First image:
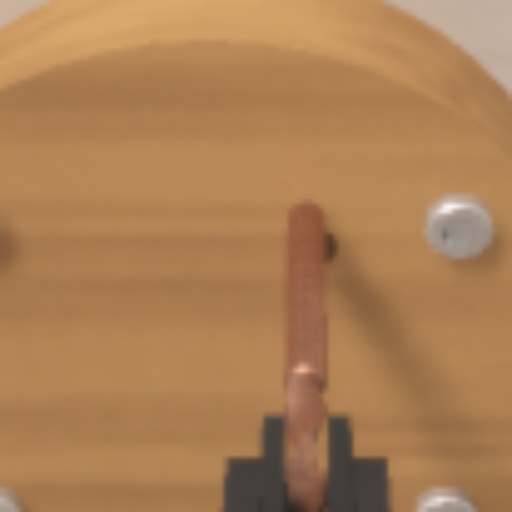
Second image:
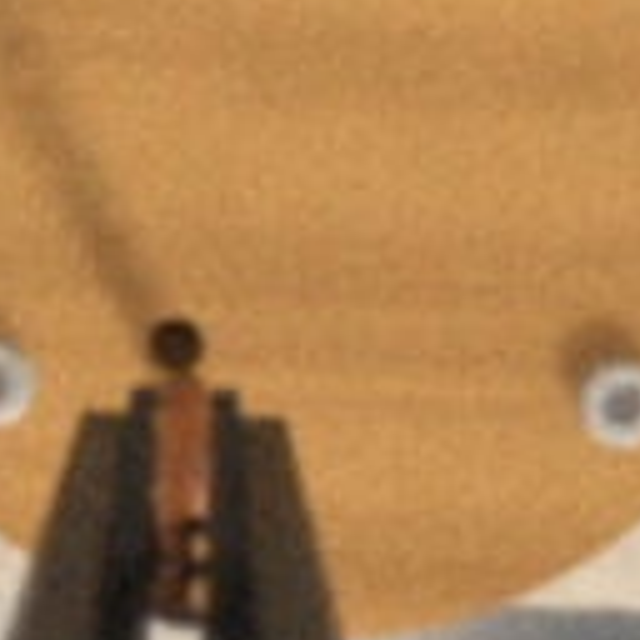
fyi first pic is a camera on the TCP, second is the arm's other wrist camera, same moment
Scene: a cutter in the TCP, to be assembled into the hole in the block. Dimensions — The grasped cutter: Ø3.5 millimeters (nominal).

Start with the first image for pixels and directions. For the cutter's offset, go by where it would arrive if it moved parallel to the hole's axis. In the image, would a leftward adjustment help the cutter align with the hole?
No

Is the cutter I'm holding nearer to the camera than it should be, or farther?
It's nearer than it should be.

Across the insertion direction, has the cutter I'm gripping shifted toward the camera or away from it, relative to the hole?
It has shifted toward the camera.

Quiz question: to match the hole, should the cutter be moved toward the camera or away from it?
Away from it
